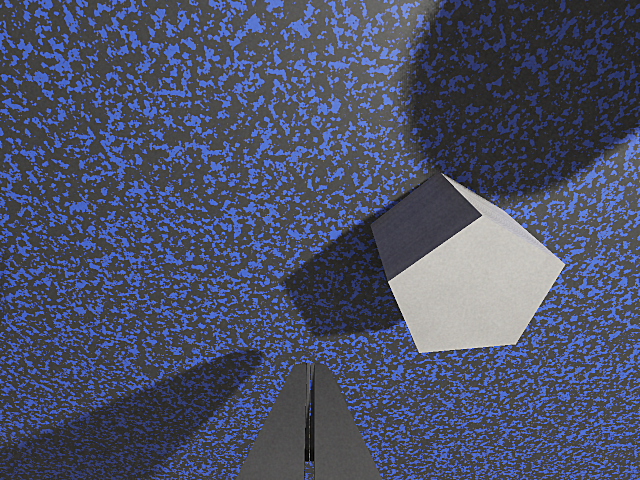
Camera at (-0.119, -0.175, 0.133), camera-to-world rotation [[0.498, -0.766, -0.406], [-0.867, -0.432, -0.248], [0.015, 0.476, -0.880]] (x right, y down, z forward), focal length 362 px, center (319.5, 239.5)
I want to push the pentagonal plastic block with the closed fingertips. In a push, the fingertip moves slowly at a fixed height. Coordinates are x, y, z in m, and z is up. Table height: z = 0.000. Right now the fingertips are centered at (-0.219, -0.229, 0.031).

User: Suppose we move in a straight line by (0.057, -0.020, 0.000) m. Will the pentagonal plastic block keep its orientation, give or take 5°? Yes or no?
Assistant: Yes

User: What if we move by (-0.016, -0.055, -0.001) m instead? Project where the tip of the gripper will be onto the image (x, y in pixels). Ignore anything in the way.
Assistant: (399, 429)
